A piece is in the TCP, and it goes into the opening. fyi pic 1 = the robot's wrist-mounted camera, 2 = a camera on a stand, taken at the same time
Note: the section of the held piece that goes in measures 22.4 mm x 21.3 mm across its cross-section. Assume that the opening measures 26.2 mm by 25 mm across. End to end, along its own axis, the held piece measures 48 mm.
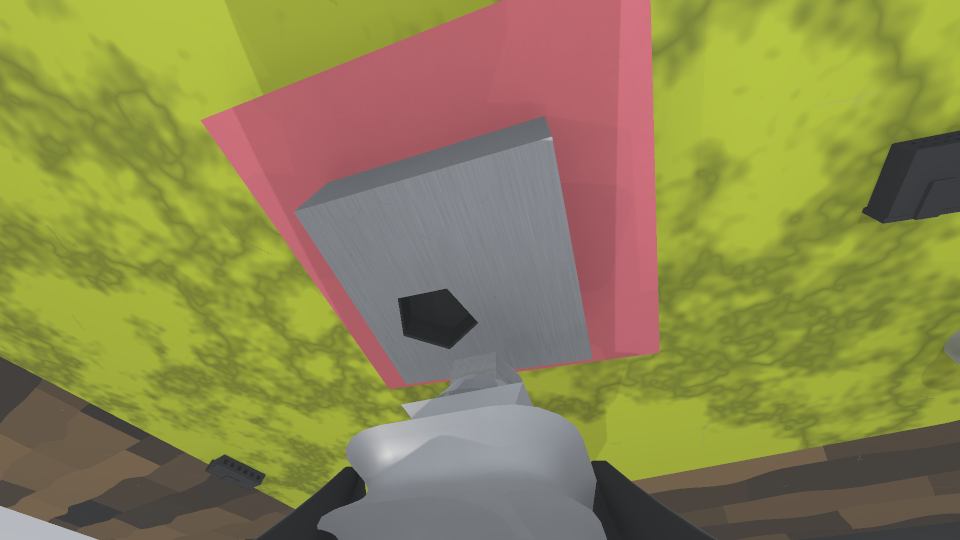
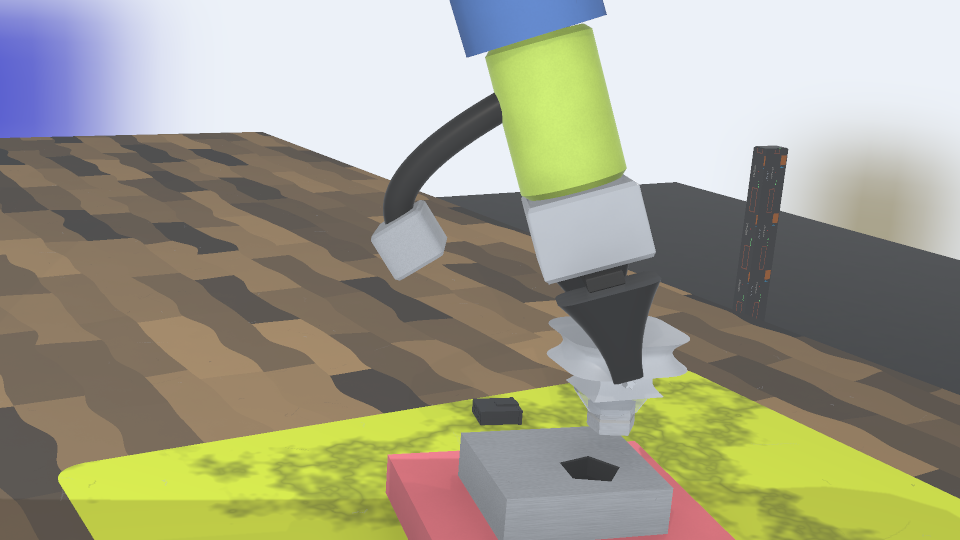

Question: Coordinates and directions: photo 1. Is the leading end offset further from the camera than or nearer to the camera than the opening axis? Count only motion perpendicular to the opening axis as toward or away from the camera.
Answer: Further
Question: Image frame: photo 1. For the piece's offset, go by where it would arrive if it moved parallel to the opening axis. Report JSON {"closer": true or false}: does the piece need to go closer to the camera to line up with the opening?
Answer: {"closer": true}
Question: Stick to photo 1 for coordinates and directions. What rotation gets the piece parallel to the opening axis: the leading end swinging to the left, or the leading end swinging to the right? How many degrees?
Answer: Right, 1 degree
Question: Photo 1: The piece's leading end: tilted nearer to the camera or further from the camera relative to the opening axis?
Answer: Further
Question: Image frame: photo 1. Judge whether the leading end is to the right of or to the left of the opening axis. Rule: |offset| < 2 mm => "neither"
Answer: Right
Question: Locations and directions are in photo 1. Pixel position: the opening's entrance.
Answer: [435, 320]
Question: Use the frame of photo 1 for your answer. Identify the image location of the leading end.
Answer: [484, 375]
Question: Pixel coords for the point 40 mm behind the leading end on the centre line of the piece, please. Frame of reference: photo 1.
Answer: [479, 519]
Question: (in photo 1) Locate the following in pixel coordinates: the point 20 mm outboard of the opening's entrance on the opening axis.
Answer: [423, 367]
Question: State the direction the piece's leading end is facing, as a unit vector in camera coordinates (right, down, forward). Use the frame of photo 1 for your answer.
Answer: [0.05, -0.55, 0.83]
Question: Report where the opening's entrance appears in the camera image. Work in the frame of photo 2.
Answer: [590, 468]
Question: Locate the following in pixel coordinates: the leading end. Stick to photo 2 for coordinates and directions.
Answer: [611, 428]
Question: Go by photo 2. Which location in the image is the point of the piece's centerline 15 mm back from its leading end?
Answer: [613, 397]
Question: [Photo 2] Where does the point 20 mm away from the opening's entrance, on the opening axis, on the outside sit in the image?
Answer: [594, 428]
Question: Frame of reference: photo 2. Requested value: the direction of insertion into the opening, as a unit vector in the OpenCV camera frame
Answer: [-0.07, 0.96, 0.26]
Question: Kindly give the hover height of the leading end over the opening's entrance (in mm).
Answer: 13.4 mm
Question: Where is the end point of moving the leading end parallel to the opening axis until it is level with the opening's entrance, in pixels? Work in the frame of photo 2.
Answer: [608, 454]
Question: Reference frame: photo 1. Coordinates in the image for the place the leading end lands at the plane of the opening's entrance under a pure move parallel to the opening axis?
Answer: [486, 343]
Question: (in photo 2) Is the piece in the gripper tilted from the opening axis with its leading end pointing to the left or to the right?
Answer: Right
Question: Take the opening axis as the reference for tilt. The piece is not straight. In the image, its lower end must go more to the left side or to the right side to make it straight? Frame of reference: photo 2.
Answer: left
